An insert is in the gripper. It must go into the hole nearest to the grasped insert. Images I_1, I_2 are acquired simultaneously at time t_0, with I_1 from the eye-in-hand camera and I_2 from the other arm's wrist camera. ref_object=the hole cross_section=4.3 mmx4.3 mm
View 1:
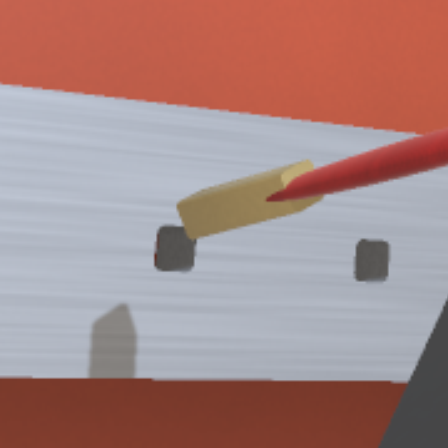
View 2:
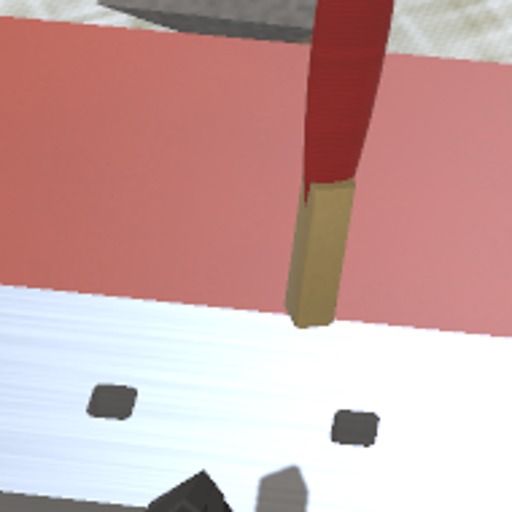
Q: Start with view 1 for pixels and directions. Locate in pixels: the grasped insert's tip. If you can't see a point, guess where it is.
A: (197, 214)
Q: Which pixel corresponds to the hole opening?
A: (175, 248)
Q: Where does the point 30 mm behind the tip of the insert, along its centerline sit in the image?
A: (419, 154)
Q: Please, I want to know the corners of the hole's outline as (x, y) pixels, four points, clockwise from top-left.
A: (158, 224), (197, 227), (193, 272), (152, 270)
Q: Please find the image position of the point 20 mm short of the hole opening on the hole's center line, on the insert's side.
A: (287, 243)
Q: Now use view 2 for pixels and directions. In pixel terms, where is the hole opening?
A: (354, 427)
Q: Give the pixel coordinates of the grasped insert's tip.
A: (308, 314)
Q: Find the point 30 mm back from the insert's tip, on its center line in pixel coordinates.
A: (352, 21)
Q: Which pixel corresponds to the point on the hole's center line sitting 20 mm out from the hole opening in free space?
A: (356, 272)
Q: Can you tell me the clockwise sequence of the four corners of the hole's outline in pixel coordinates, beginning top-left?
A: (335, 408), (380, 413), (374, 447), (328, 442)
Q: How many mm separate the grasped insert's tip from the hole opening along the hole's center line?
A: 11.7 mm
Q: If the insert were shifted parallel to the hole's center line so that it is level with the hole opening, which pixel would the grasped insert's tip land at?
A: (309, 402)
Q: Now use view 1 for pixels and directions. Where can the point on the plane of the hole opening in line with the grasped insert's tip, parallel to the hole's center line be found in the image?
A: (135, 219)
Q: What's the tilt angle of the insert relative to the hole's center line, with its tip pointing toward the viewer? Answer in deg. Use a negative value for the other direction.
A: +7
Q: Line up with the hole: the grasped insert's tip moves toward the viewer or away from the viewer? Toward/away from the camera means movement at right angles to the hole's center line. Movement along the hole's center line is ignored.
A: Away
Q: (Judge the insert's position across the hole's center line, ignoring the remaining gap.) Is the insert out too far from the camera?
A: No
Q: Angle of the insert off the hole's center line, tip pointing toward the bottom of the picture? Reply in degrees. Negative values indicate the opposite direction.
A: +7
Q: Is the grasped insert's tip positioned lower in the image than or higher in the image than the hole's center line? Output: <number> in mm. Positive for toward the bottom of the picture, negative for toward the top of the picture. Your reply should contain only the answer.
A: -3.0
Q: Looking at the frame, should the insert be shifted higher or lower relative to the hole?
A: Lower
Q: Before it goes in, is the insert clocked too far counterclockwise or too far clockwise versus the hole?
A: counterclockwise
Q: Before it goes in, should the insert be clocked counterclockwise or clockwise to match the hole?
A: clockwise
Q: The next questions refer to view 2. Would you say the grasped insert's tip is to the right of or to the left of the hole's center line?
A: Left
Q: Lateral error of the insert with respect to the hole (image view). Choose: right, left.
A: Left
